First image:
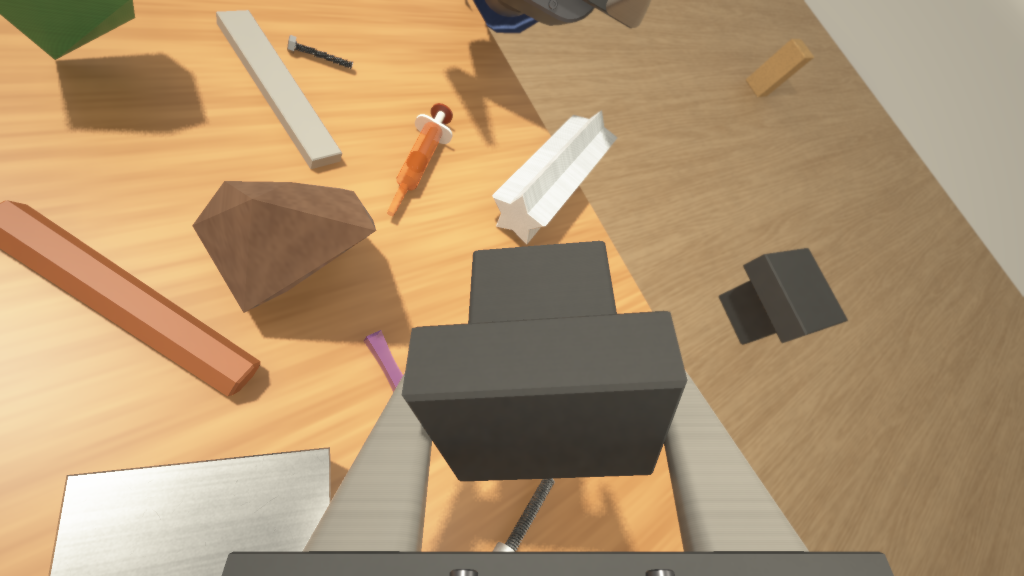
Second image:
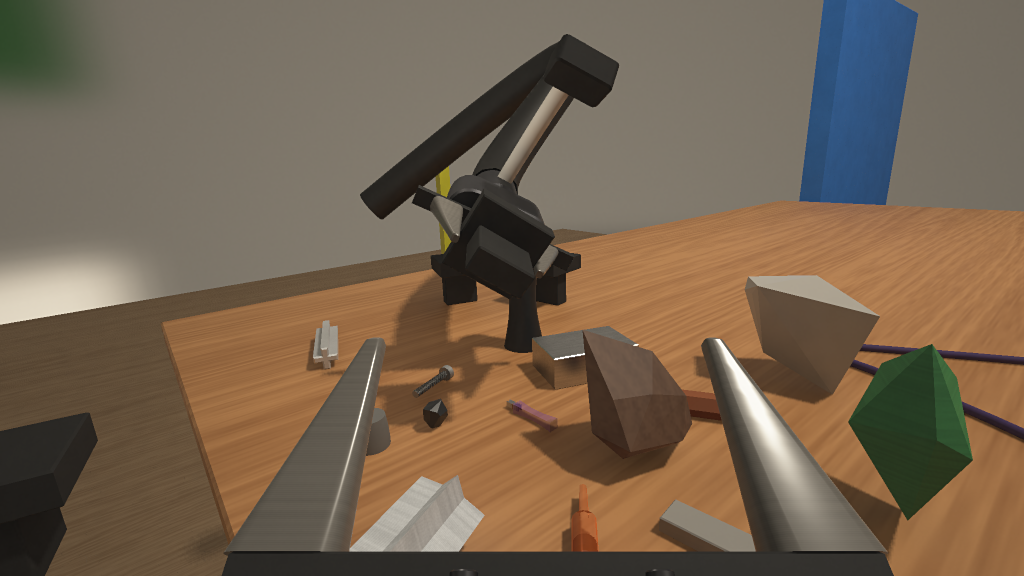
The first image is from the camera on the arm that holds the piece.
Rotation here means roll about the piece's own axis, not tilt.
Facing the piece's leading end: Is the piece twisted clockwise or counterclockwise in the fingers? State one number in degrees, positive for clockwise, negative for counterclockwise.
7

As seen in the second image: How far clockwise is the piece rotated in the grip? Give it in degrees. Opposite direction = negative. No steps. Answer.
7
